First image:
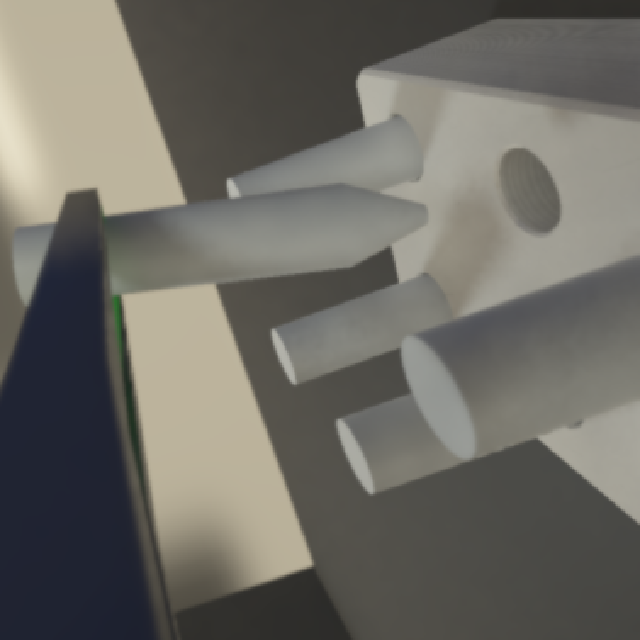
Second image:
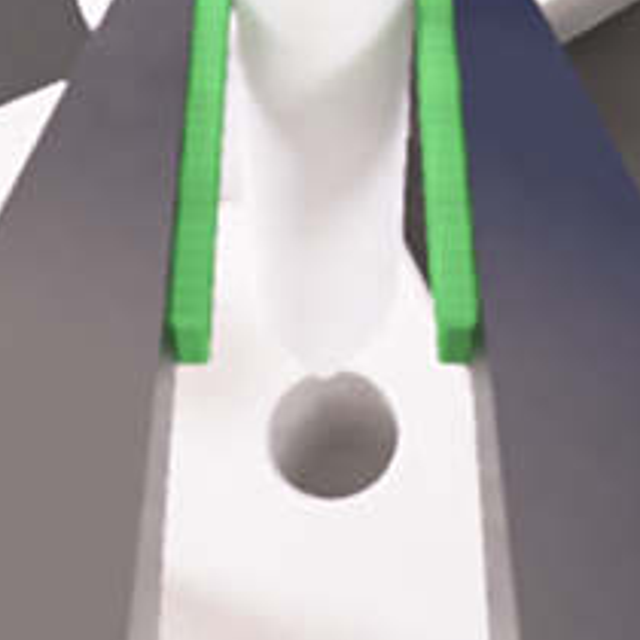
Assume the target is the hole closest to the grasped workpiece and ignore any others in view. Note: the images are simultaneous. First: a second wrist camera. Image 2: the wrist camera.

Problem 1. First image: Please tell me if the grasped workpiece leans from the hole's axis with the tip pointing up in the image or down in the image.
down

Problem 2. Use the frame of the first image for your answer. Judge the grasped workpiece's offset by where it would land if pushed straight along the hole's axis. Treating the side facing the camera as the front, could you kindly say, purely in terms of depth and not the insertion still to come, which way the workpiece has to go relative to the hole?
Toward the front

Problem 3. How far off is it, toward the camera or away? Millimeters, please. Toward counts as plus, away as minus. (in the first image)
-1 mm

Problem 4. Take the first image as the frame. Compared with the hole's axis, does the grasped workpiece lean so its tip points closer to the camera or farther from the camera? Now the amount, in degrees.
closer, 3°

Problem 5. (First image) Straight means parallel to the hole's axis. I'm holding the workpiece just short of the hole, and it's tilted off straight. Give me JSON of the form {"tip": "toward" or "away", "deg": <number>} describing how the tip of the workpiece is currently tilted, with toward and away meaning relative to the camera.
{"tip": "toward", "deg": 3}
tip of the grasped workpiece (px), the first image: (424, 214)
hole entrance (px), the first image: (525, 191)
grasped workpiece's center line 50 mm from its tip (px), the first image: (133, 252)
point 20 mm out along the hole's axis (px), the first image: (410, 233)
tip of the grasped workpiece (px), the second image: (323, 362)
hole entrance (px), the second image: (333, 431)
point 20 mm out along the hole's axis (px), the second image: (312, 371)
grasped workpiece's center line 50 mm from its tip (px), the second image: (323, 32)
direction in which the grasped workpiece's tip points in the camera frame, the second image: [0.00, 0.71, 0.70]
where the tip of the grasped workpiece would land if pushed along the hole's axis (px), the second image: (339, 411)
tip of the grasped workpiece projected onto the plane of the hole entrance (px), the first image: (517, 180)

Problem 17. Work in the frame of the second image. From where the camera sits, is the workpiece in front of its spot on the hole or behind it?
behind

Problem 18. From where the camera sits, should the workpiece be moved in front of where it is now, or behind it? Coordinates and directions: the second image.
in front
